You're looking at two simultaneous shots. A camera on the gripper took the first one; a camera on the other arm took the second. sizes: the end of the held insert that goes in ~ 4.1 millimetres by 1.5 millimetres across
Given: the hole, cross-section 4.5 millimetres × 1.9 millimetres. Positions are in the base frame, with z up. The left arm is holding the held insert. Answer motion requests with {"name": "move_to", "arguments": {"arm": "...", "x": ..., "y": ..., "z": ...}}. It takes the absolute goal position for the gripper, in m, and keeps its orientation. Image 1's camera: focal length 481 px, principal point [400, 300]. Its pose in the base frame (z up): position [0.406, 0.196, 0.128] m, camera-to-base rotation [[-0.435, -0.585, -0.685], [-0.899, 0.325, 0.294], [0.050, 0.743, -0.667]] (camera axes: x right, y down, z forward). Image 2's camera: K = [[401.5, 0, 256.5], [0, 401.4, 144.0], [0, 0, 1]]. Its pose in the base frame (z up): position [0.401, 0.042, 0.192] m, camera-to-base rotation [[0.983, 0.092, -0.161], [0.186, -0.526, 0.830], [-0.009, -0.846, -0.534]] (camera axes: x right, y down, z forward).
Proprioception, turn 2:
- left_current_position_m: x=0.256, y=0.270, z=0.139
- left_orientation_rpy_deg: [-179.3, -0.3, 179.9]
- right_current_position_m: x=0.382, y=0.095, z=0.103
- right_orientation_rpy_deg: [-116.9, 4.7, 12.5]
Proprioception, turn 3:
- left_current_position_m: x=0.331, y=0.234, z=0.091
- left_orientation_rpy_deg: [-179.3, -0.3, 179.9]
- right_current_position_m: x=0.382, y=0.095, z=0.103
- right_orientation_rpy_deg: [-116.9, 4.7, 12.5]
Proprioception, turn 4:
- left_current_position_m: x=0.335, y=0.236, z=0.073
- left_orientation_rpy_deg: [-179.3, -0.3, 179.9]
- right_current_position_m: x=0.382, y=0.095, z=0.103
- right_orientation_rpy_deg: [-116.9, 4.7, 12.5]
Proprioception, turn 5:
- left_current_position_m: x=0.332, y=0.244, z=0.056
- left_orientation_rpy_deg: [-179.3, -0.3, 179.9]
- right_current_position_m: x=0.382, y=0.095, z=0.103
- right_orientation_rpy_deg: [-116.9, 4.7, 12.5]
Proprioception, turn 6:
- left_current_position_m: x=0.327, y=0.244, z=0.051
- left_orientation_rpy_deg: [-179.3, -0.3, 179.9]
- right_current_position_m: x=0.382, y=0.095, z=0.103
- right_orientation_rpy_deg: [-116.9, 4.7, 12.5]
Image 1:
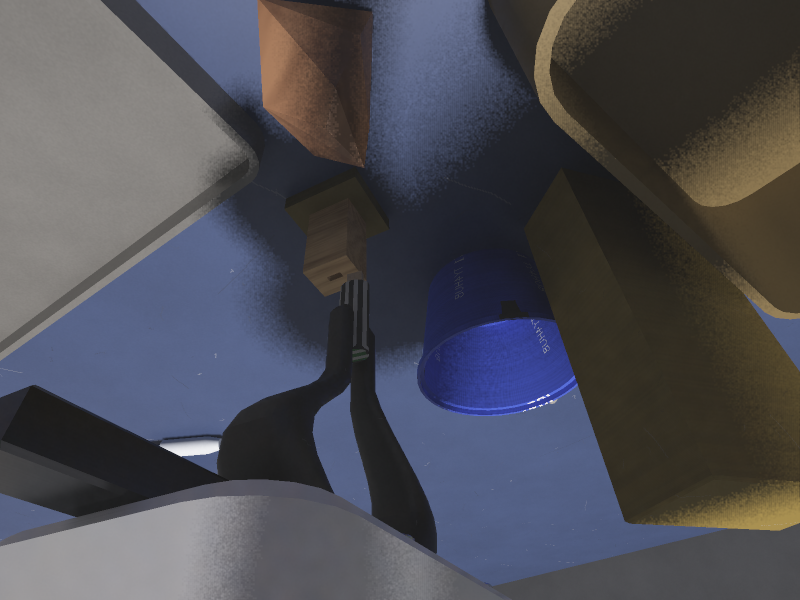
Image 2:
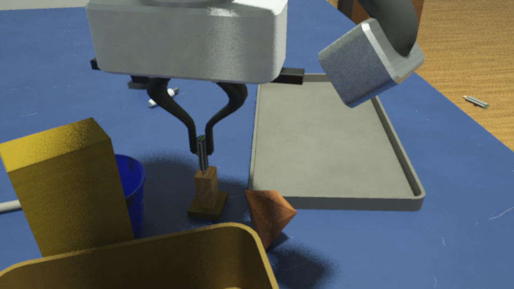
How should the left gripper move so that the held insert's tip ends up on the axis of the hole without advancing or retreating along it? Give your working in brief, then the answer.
Now at x=0.327, y=0.244, z=0.051
Move by x=-0.002, y=0.008, z=0.000
x: 0.327 - 0.002 = 0.325
y: 0.244 + 0.008 = 0.252
z: 0.051 + 0.000 = 0.051
Answer: {"name": "move_to", "arguments": {"arm": "left", "x": 0.325, "y": 0.252, "z": 0.051}}
